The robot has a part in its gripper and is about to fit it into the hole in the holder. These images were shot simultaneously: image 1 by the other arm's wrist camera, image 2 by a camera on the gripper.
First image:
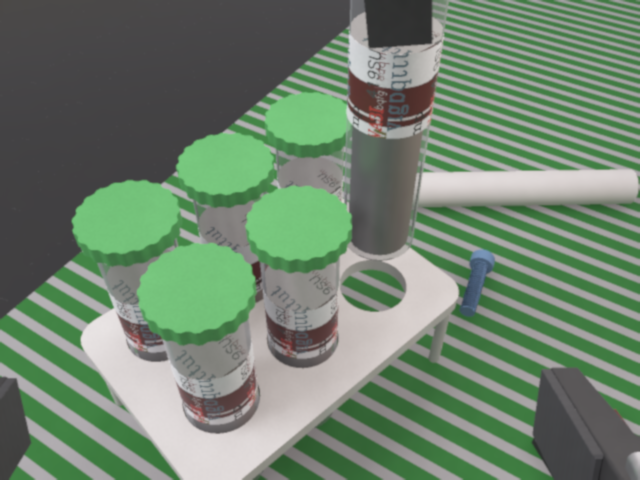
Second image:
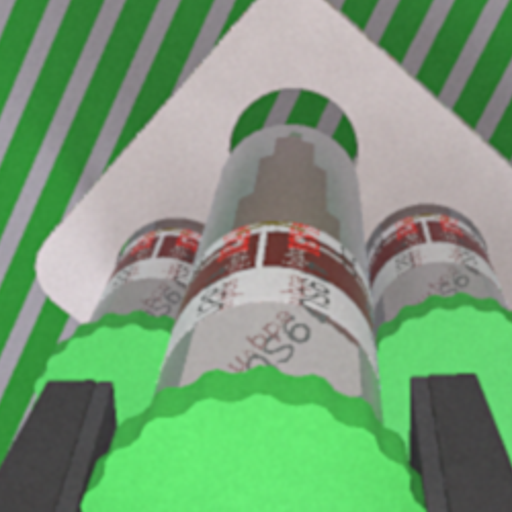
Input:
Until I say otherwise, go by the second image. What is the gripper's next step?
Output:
It's lined up and straight, so slide it straight in.
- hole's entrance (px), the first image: (373, 284)
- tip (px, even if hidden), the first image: (377, 236)
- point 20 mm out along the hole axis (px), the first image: (376, 253)
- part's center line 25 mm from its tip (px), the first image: (381, 188)
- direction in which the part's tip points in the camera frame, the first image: [0.00, 0.69, 0.73]
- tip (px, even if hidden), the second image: (289, 191)
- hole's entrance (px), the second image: (293, 151)
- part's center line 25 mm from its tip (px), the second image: (285, 234)
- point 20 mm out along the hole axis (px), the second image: (291, 176)
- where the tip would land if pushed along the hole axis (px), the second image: (293, 151)
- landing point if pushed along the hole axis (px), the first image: (372, 284)

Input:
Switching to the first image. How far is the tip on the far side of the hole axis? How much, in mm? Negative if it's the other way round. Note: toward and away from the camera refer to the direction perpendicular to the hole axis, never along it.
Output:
0.1
